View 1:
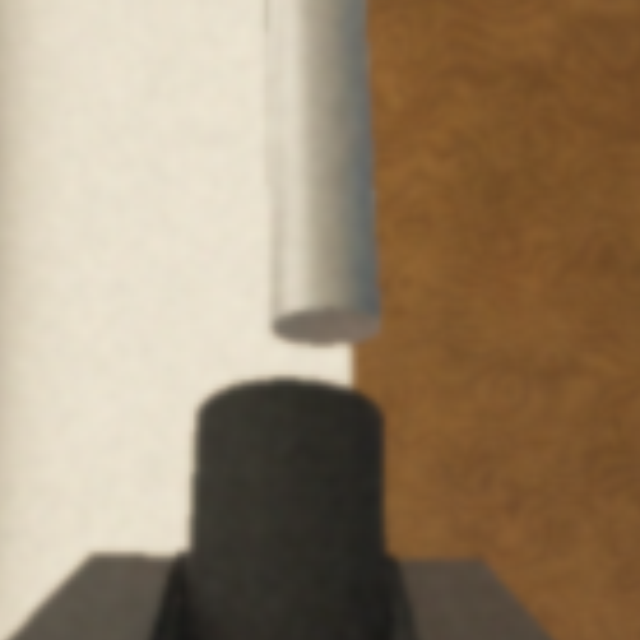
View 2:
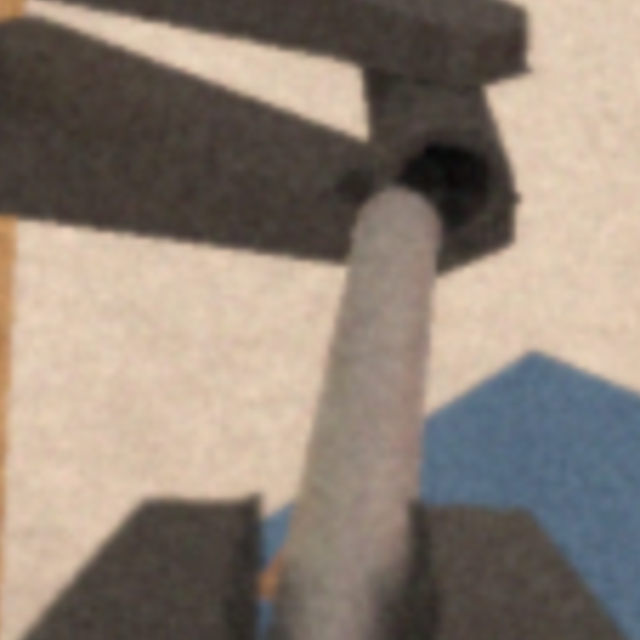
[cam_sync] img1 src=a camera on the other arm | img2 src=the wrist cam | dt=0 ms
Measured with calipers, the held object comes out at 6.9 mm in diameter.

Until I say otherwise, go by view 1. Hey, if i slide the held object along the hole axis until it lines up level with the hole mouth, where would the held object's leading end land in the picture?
(325,386)
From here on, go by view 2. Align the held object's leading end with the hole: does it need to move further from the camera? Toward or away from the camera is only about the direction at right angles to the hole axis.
No
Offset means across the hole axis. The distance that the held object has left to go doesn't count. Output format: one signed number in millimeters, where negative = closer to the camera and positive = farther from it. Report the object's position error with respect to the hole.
1.1
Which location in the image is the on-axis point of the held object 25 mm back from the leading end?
(381,340)
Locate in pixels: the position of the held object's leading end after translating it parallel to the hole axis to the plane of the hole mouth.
(395,212)
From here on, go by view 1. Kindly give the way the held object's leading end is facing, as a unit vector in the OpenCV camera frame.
[0.03, 0.92, -0.39]
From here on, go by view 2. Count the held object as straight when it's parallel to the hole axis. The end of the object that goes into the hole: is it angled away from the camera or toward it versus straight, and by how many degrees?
Away from the camera, 4°
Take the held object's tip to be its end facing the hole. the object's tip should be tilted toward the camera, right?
yes
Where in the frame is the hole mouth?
(446,190)
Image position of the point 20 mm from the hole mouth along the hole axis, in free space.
(467,279)
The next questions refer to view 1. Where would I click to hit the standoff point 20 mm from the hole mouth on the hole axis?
(295,151)
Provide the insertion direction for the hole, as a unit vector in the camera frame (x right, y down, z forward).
[-0.01, 0.87, -0.49]
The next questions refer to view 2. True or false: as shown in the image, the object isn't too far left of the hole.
False
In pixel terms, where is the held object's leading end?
(397,229)
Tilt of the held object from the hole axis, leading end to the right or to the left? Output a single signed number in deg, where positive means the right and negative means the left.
5
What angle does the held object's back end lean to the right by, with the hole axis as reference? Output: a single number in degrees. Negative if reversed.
-5
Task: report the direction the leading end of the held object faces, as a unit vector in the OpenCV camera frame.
[0.06, -0.29, 0.96]
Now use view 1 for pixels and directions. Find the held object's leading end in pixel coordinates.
(325,327)
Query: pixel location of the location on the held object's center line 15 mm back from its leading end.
(318,116)
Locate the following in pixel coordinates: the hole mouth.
(289,413)
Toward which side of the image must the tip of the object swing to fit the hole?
Left
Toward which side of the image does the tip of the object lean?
Right
